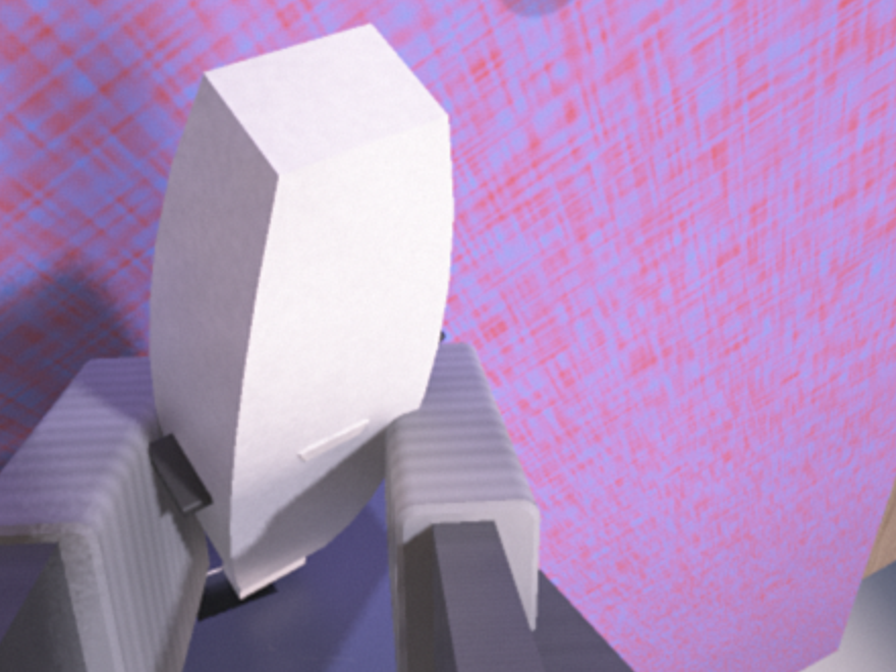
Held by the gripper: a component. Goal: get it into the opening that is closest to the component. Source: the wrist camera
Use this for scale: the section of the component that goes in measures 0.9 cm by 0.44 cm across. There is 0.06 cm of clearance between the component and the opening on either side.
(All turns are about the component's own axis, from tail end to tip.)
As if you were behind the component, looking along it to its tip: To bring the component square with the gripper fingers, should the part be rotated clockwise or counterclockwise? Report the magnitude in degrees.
Clockwise, 30.4 degrees
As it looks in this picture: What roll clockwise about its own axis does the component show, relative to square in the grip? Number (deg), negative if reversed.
-30.4
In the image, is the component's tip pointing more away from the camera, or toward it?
Away
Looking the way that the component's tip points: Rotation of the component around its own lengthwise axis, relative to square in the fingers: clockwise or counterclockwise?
Counterclockwise
